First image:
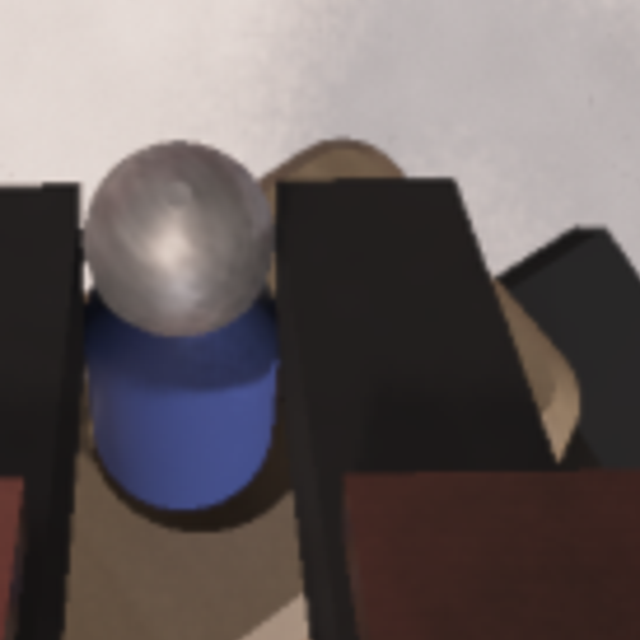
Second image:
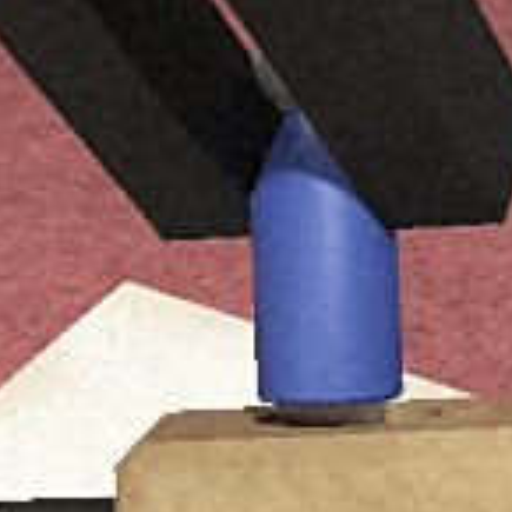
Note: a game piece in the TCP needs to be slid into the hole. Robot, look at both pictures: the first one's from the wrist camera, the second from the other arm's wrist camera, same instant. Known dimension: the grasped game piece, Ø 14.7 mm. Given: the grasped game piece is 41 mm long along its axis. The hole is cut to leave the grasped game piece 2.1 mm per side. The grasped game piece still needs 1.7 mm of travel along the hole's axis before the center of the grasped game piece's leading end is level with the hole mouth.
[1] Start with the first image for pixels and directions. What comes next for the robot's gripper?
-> It's lined up and straight, so slide it straight in.
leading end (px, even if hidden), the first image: (182,421)
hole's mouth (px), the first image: (199,418)
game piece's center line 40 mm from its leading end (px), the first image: (178,202)
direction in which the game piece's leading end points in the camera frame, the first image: [0.02, 0.60, 0.80]
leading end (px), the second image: (330,398)
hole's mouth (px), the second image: (348,415)
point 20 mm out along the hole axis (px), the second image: (340,215)
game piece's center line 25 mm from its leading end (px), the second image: (321,149)
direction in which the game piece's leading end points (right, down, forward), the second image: [0.04, 1.00, -0.05]
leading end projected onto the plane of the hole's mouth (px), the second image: (331,416)
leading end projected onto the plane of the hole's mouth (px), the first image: (182,429)
